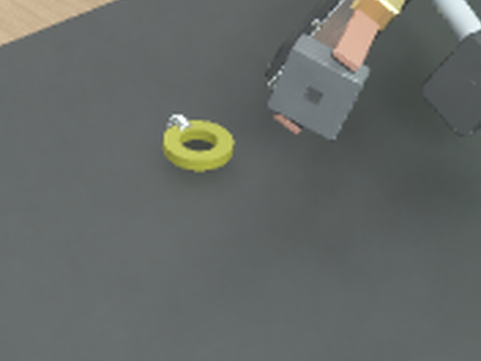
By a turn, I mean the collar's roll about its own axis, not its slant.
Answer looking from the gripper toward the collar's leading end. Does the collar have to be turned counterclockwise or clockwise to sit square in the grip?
Counterclockwise
